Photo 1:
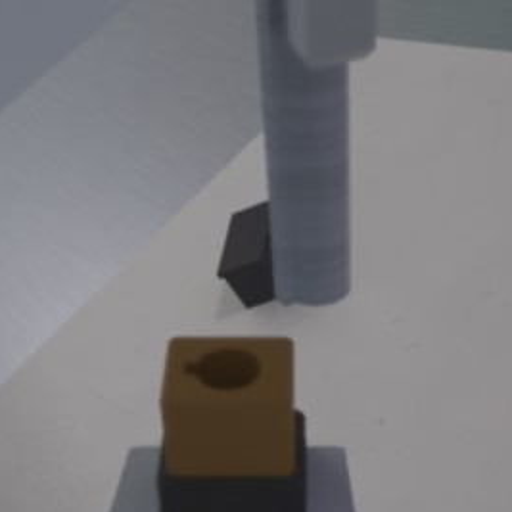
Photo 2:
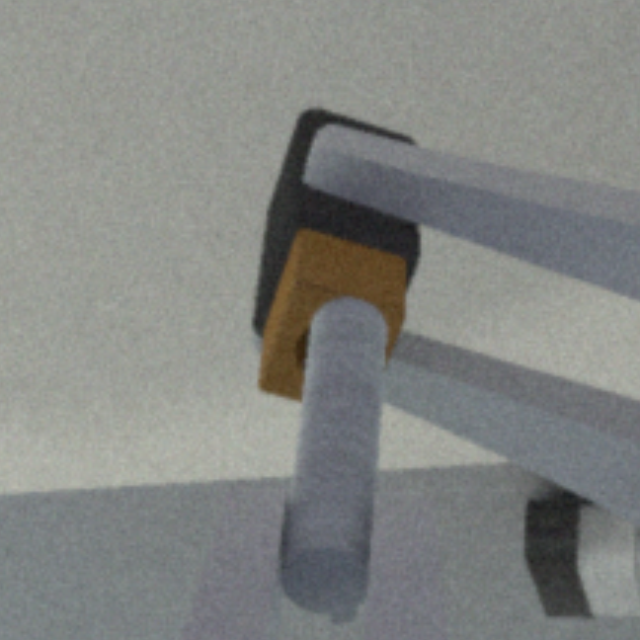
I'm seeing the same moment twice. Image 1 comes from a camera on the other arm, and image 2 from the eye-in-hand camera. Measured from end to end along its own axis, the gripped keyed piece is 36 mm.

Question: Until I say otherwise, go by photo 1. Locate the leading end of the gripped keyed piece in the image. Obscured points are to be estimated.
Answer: [317, 286]

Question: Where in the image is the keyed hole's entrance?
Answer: [228, 368]

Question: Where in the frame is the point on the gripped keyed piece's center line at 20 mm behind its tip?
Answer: [310, 111]

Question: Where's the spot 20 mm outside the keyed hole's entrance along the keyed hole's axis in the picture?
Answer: [219, 215]

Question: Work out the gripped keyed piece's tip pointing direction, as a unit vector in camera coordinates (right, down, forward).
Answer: [0.04, 0.73, 0.68]

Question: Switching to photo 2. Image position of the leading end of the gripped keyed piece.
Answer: [349, 329]

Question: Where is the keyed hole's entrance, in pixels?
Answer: [330, 353]

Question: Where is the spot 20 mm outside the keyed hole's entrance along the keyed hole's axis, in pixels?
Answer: [323, 466]

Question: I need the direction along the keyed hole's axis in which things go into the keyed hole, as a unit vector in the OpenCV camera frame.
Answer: [0.00, -0.64, 0.77]

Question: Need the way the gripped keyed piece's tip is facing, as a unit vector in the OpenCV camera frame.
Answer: [0.02, -0.66, 0.75]

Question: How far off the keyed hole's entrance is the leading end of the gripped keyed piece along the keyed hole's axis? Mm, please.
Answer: 10.7 mm

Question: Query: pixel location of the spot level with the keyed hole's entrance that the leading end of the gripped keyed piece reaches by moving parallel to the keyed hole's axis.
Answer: [351, 273]

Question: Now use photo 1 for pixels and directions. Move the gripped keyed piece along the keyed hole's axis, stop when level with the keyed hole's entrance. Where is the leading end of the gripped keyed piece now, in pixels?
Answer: [316, 363]

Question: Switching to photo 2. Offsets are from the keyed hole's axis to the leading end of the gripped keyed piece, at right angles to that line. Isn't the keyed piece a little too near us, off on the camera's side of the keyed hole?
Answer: Yes

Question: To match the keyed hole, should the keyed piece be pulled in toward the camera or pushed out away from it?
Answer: Pushed out

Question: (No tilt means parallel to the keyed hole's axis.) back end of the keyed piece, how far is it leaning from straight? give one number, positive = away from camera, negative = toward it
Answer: +2°

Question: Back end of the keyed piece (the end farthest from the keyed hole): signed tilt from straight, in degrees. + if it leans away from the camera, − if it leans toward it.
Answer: 2°

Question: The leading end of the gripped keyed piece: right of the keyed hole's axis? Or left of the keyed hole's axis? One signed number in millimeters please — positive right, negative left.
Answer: 1.7

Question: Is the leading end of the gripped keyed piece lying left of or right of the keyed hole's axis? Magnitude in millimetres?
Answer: Right, 1.7 mm

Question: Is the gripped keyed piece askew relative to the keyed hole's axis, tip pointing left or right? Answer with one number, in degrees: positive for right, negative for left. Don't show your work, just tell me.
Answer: 1

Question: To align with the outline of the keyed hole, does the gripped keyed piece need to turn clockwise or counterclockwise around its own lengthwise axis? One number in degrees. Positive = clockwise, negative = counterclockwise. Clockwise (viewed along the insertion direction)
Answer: 37
